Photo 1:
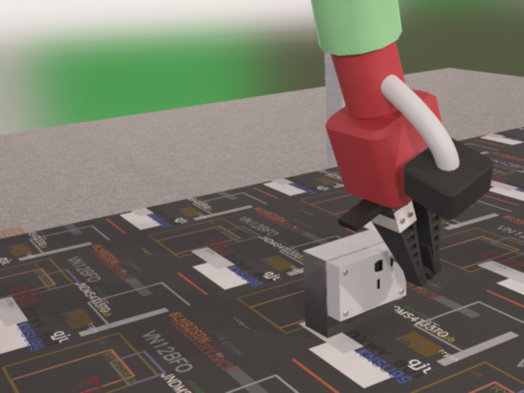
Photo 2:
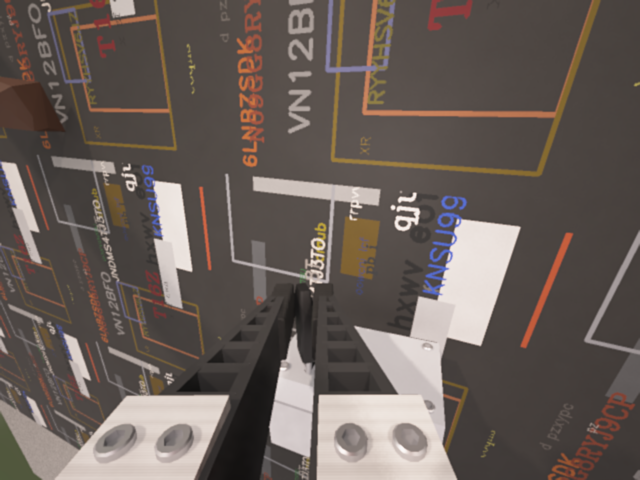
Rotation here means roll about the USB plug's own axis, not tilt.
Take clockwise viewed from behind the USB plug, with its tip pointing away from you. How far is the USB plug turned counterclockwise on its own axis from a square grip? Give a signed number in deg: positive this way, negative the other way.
18

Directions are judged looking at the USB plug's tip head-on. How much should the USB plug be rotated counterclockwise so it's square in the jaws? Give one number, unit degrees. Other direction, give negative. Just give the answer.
18

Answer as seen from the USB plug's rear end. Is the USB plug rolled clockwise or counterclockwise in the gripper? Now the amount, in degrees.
18 degrees counterclockwise

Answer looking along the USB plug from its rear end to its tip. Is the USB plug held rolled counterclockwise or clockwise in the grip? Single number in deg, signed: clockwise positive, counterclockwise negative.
-18
